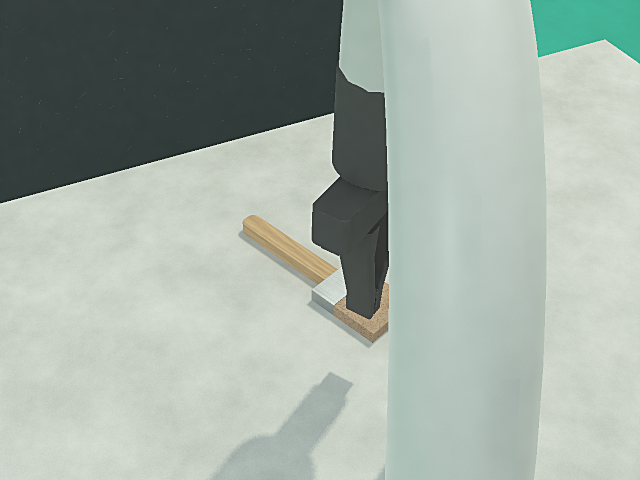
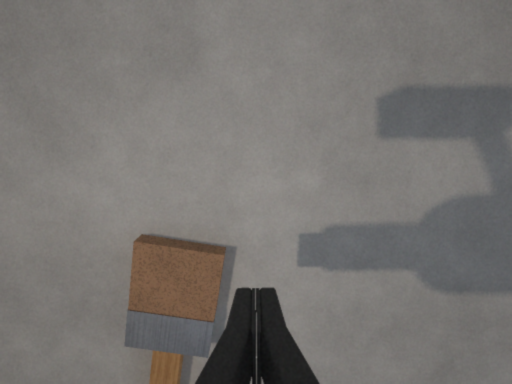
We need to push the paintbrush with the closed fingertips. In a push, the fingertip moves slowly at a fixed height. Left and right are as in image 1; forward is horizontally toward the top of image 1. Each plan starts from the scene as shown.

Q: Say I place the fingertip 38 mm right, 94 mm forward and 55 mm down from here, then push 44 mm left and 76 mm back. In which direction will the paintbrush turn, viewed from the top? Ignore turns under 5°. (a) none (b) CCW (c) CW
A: c

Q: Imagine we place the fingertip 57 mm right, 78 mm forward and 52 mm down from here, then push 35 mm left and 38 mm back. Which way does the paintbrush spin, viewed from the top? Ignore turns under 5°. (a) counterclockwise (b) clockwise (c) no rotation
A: b

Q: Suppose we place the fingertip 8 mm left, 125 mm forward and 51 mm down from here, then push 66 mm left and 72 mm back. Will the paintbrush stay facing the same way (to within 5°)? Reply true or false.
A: false

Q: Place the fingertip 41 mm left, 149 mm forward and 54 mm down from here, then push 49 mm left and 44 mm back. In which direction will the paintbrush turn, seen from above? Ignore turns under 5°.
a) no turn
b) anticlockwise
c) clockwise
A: b

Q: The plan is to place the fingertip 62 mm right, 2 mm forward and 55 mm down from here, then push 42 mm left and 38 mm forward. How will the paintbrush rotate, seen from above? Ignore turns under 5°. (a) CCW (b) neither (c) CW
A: b

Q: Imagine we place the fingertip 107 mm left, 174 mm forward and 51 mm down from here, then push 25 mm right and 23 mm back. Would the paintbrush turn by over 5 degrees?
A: No.

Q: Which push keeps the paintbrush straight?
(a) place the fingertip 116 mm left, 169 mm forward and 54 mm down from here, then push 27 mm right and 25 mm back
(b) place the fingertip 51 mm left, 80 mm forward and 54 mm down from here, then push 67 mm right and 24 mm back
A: (a)

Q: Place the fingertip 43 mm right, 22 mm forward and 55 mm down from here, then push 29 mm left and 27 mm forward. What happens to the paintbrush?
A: It slides along with almost no turn.
